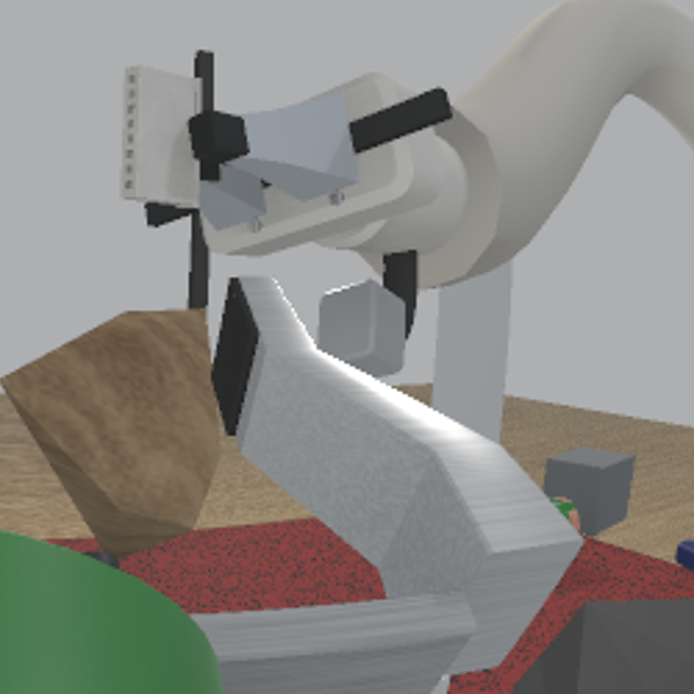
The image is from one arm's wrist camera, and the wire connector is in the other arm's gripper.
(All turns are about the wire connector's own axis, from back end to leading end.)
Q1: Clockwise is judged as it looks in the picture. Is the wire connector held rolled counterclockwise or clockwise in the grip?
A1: Clockwise

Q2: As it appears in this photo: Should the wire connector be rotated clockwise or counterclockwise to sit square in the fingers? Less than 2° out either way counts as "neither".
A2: Counterclockwise

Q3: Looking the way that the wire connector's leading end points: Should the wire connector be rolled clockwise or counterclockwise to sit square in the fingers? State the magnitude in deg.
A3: Clockwise, 14°
